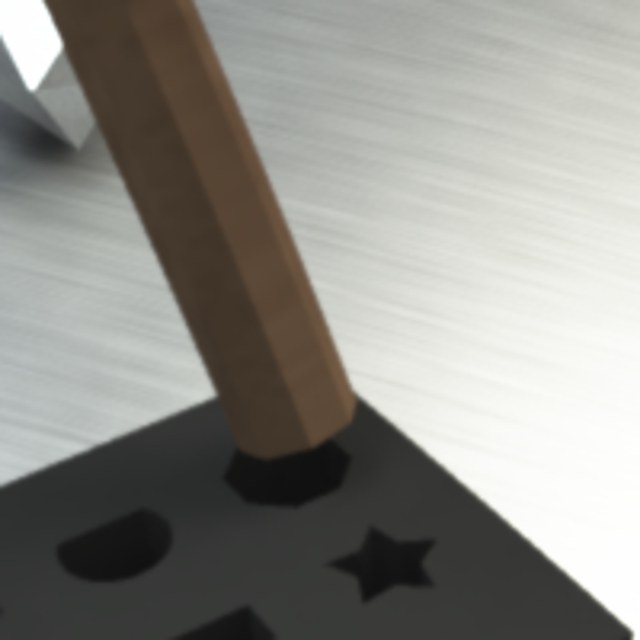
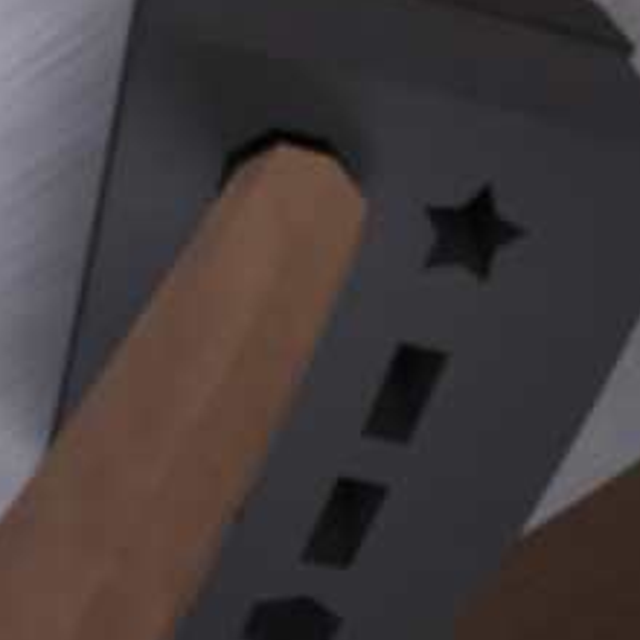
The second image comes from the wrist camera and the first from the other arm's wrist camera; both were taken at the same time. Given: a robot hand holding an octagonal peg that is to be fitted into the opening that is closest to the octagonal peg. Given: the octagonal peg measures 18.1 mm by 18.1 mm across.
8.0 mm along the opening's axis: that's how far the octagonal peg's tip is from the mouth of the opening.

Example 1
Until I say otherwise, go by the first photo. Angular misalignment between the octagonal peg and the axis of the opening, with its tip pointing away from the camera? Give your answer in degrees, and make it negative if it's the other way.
-11
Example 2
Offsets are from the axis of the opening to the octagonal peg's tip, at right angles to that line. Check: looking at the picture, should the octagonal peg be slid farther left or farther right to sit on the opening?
Farther left
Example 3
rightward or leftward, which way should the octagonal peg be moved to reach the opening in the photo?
leftward
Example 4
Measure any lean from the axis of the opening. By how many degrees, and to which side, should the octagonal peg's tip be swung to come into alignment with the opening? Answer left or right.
14 degrees, left
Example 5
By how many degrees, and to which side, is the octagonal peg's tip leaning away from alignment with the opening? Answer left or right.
14 degrees, right
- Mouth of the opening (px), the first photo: (287, 468)
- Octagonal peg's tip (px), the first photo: (298, 424)
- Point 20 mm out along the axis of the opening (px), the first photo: (273, 360)
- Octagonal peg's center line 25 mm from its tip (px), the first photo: (238, 280)
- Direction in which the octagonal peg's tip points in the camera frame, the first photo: [0.41, 0.84, 0.36]
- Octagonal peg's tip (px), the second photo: (298, 208)
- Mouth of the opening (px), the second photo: (284, 192)
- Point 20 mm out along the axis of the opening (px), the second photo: (286, 268)
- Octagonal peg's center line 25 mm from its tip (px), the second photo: (238, 320)
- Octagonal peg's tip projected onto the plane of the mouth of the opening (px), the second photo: (296, 180)
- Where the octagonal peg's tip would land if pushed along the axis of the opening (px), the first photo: (303, 466)
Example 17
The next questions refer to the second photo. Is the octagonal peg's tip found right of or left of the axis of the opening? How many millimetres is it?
1.8 mm right
